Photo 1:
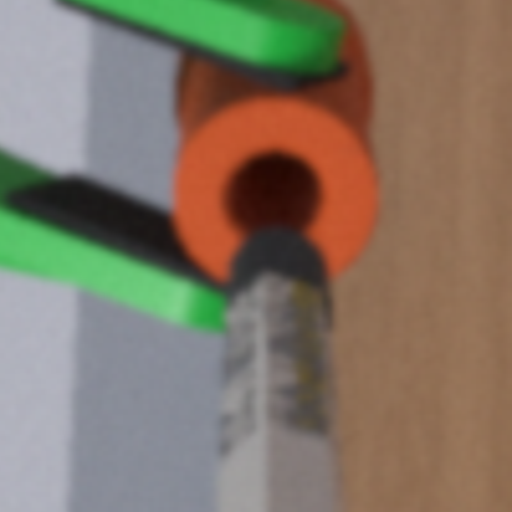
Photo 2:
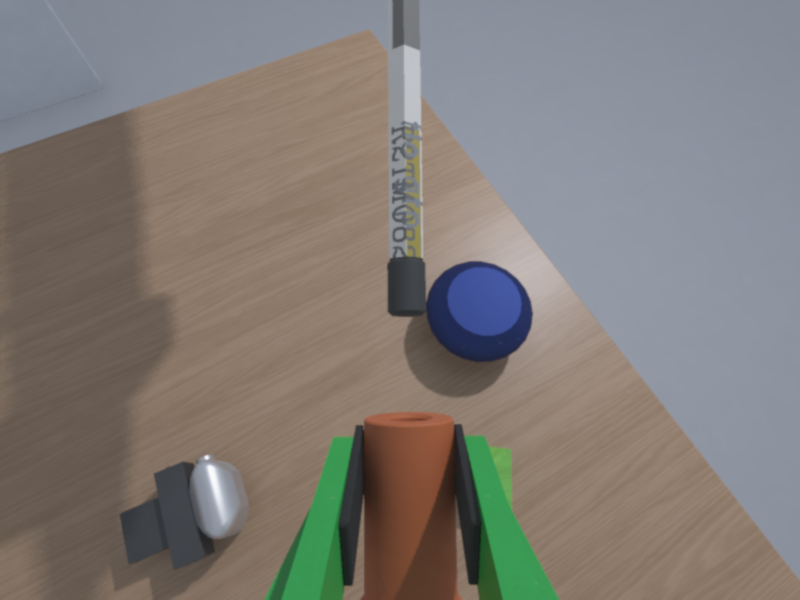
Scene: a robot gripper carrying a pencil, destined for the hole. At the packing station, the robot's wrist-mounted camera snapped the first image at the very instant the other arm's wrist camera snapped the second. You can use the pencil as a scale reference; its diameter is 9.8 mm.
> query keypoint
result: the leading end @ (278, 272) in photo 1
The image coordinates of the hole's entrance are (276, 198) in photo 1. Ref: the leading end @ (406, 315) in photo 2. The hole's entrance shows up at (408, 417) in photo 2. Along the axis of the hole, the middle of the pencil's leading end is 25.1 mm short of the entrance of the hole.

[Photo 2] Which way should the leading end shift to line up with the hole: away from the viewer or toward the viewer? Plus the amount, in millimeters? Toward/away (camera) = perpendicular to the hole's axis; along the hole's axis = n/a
0.0 mm
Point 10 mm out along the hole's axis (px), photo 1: (276, 226)
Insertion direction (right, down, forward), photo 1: [0.01, -0.33, 0.94]
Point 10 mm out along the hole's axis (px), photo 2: (408, 376)
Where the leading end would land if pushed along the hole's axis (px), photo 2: (408, 417)
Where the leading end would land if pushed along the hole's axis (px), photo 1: (276, 197)
